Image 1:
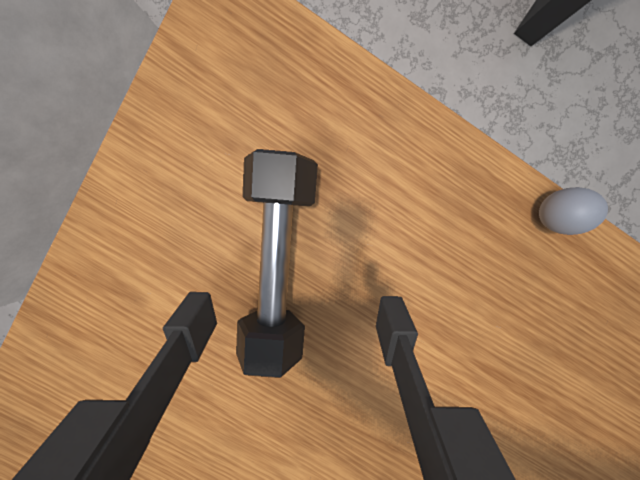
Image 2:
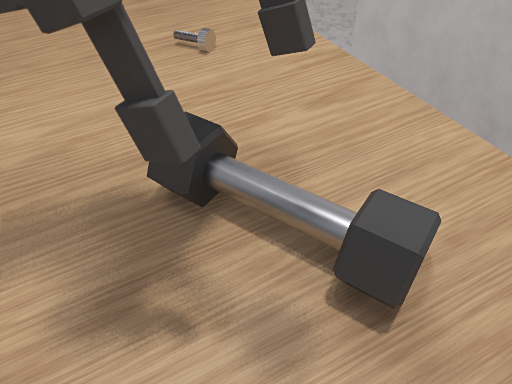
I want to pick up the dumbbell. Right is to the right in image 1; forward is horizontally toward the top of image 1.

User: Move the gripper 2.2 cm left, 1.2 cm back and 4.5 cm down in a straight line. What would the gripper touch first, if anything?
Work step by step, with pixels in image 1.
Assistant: Path of the gripper's tip: [296, 310] to [270, 298]
Height above the table: 11.2 cm to 6.6 cm
Nothing is in the way.
Answer: Nothing
